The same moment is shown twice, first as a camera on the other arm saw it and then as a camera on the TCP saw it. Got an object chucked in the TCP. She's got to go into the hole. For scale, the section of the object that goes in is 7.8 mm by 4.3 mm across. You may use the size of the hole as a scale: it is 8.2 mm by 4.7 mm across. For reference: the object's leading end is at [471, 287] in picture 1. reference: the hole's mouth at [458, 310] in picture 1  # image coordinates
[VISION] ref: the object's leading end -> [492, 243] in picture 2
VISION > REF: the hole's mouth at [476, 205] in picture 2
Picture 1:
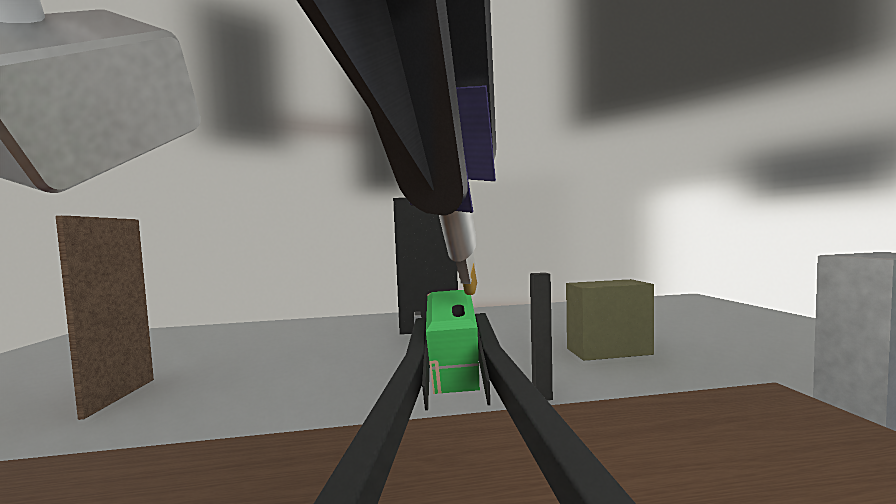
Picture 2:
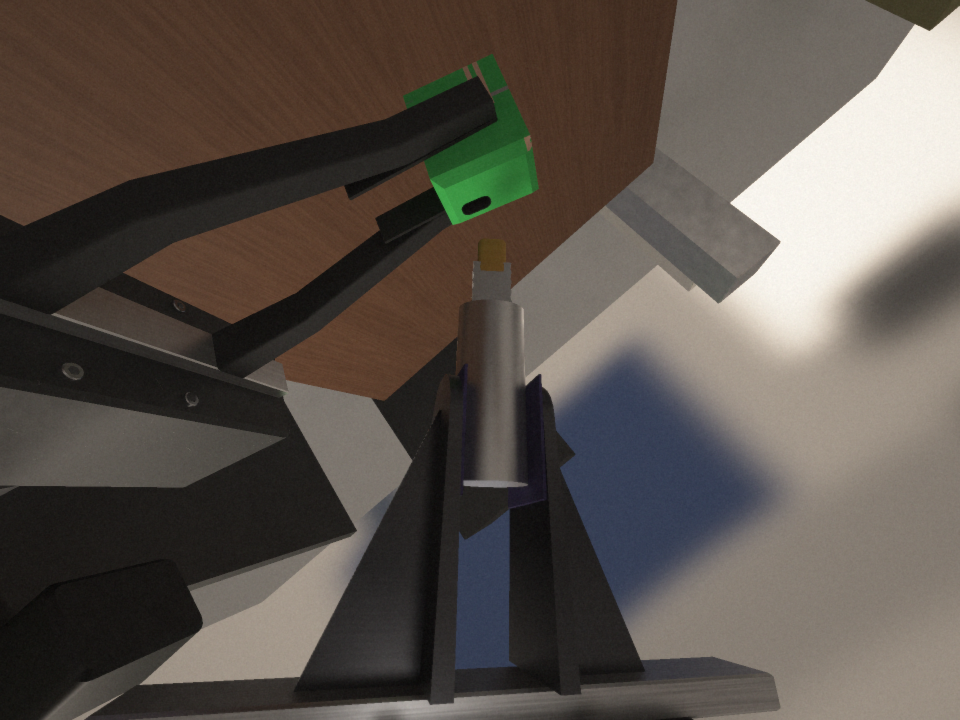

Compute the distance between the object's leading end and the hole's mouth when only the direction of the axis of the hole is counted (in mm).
9.6
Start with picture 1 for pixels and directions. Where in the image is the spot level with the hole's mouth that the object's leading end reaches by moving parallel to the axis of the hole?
[472, 309]
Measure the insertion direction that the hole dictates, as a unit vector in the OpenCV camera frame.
[0.07, 0.92, 0.40]
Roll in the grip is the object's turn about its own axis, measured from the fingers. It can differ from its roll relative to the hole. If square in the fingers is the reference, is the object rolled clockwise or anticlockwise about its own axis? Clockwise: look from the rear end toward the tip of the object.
Anticlockwise
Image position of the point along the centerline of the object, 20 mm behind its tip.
[463, 248]
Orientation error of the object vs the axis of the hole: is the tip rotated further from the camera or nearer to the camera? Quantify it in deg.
16.7° further
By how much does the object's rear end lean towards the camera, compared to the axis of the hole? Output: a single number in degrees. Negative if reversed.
16.7
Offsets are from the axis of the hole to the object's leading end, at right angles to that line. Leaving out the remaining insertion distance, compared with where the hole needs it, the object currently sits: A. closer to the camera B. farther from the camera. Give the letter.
B
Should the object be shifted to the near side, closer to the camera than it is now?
Yes
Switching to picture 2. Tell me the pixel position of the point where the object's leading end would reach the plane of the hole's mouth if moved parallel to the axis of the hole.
[482, 217]
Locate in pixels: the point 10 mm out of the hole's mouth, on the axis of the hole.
[486, 234]
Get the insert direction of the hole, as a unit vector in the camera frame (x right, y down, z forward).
[-0.28, -0.89, 0.36]
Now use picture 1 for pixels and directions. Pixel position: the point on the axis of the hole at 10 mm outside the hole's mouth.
[456, 288]
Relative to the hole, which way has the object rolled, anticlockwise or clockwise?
Clockwise
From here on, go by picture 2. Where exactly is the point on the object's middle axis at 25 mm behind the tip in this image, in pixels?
[491, 321]
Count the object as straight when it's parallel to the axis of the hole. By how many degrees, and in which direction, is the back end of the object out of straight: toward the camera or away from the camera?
7.5°, toward the camera
